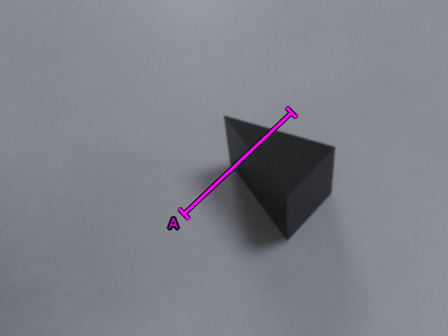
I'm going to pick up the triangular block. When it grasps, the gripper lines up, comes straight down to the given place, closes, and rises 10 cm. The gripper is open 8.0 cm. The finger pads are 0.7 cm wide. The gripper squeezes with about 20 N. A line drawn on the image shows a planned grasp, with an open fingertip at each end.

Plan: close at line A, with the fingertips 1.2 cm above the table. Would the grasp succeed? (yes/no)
yes
